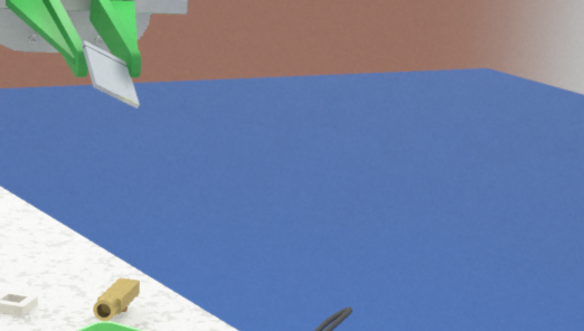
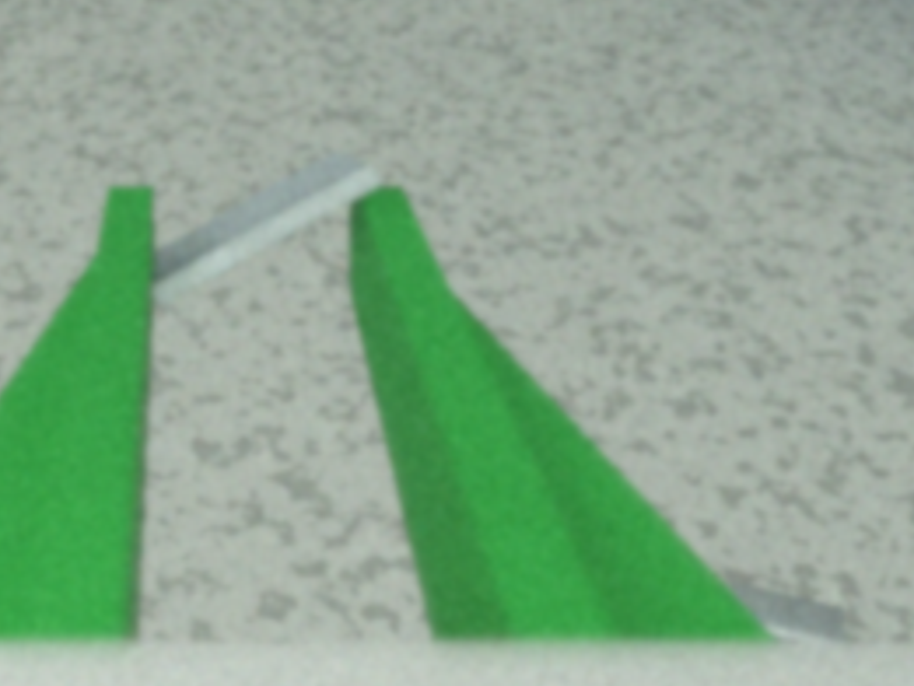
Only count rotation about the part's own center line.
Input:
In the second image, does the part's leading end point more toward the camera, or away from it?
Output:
away

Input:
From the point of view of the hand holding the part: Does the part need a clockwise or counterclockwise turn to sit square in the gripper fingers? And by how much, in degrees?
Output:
29° clockwise

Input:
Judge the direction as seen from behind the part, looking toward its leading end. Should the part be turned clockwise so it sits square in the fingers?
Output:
yes
